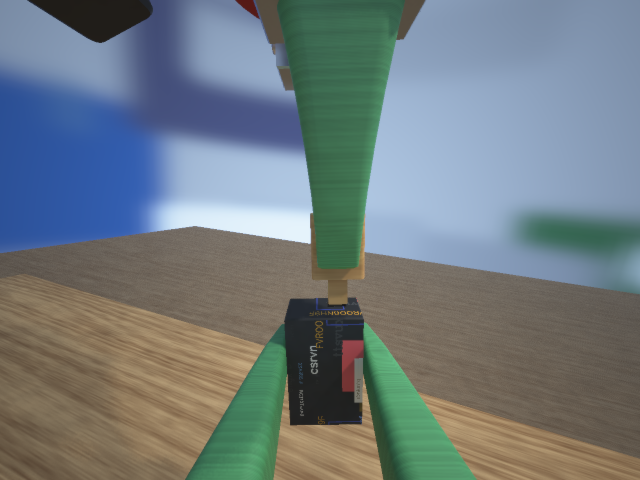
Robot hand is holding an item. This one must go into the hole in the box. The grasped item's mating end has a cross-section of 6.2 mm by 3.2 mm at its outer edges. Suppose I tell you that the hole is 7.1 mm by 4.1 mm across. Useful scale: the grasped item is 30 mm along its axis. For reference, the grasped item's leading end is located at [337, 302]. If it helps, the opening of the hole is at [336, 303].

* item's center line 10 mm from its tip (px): [337, 274]
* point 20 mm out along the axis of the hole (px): [336, 253]
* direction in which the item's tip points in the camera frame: [0.02, 0.98, 0.20]
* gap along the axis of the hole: 6 mm
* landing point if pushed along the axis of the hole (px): [337, 318]
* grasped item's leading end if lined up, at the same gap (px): [336, 289]
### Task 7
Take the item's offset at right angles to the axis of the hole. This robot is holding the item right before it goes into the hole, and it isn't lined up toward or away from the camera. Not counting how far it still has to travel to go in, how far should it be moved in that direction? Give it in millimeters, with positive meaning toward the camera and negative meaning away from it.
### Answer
-10 mm
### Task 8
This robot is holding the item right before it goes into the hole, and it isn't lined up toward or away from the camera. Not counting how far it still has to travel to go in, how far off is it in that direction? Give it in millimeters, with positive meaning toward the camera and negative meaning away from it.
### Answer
+10 mm
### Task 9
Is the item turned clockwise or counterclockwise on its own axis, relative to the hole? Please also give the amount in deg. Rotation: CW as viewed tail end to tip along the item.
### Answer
0°
